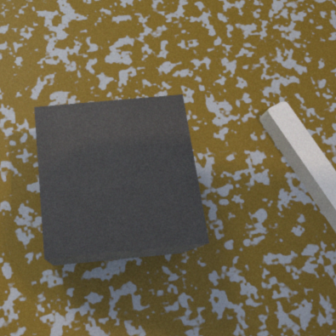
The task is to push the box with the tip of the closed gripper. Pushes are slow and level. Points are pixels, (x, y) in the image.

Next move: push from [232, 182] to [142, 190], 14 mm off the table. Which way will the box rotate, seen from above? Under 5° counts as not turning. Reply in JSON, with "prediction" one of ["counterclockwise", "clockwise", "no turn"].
{"prediction": "no turn"}
